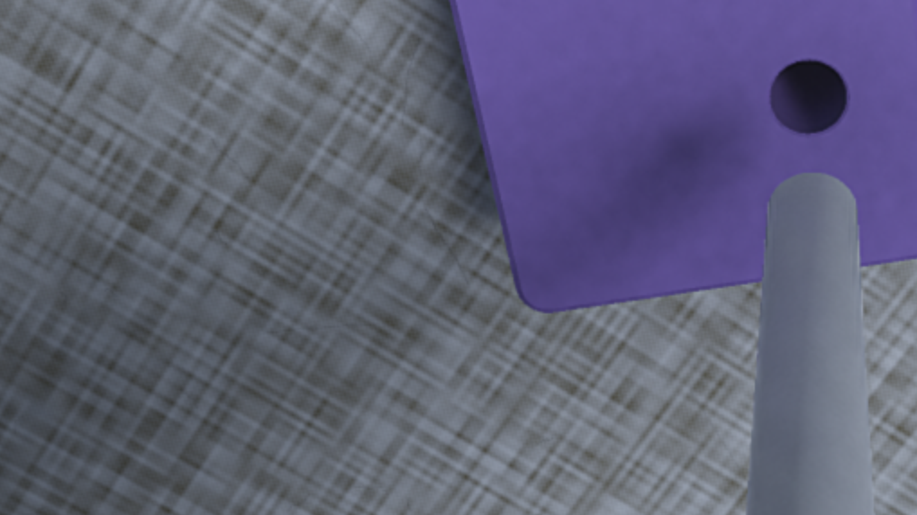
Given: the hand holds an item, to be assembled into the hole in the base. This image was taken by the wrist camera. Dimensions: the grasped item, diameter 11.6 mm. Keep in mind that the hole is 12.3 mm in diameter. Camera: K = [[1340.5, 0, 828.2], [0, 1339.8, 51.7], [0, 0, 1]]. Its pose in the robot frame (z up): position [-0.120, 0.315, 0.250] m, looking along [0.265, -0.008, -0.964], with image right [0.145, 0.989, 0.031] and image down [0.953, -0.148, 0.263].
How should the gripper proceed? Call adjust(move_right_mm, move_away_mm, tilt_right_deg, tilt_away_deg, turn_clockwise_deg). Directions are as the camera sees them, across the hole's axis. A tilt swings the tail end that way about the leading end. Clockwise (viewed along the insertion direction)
adjust(0.3, -2.1, 2, -7, 0)

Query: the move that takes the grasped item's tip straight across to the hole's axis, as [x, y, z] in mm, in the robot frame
[-2.1, 0.5, 0.0]

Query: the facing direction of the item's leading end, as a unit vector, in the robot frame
[-0.12, 0.04, -0.99]

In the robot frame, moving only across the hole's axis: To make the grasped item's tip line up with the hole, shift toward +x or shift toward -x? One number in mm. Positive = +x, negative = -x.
-2
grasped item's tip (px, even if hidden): [812, 208]
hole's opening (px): [808, 97]
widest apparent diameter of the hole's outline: 77 px
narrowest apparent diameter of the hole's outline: 74 px
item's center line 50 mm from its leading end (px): [810, 465]
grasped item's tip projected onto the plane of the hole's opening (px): [807, 110]
